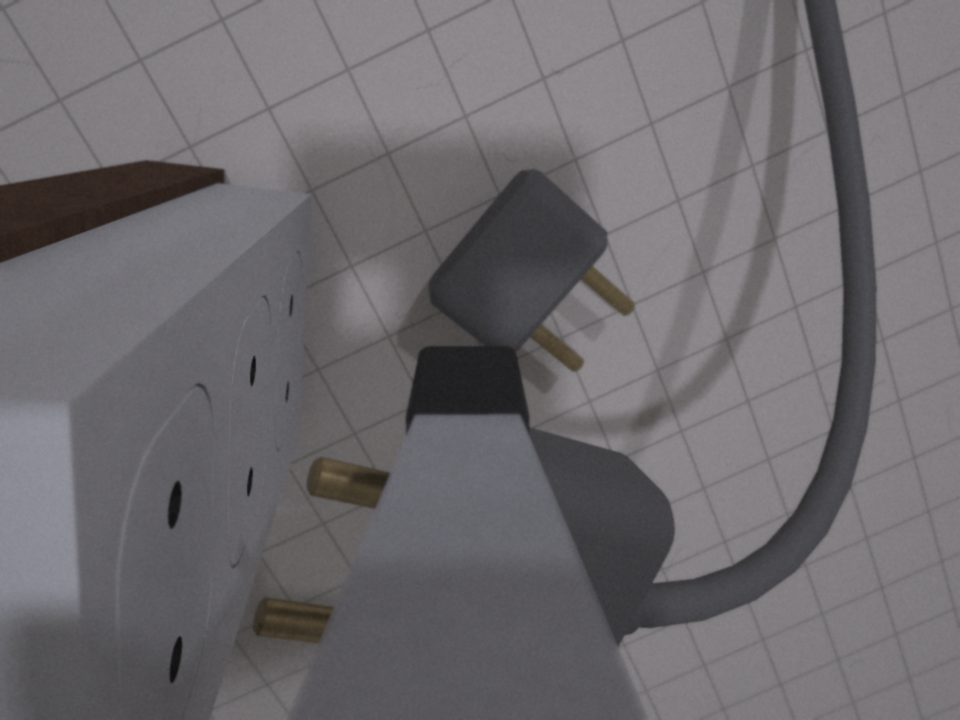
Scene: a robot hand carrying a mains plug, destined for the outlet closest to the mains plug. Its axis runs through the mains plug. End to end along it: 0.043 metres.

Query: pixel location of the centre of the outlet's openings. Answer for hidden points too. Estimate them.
[175, 584]

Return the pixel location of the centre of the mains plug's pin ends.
[283, 547]

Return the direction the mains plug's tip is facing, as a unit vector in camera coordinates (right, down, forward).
[-0.88, -0.27, -0.40]

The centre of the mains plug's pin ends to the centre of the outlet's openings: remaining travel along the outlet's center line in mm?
10 mm

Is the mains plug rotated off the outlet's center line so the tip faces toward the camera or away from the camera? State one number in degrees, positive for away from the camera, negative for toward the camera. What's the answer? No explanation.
-19

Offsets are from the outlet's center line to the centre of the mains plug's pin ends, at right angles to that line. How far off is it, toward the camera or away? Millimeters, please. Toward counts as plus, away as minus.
-4 mm

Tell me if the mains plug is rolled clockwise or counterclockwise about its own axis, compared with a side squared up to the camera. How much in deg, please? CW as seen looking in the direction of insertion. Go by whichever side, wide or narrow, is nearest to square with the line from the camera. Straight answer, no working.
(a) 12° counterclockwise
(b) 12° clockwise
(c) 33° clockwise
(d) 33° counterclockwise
d

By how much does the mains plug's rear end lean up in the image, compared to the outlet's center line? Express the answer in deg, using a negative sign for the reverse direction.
-6

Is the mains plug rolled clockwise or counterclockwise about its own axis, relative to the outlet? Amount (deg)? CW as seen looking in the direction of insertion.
0°
